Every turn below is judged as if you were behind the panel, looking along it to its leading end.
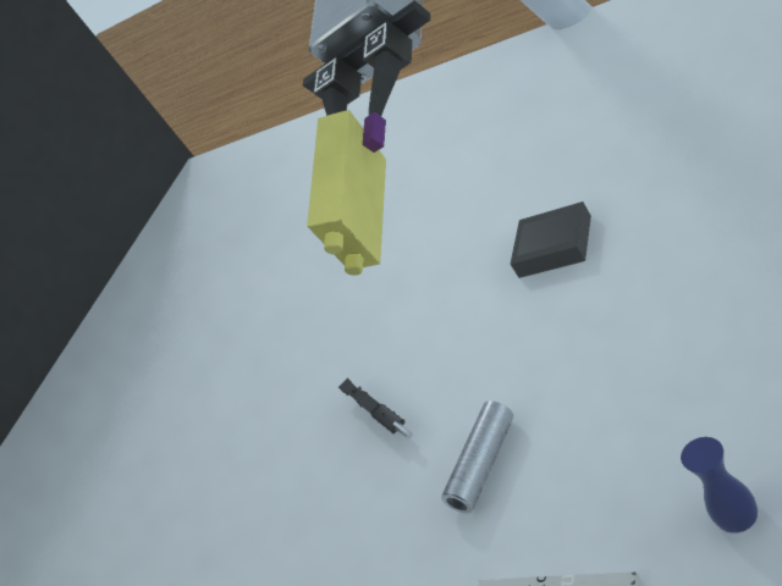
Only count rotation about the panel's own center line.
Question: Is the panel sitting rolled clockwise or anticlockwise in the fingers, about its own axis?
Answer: anticlockwise
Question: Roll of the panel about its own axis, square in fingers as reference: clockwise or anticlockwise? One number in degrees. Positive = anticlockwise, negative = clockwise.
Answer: 20.4
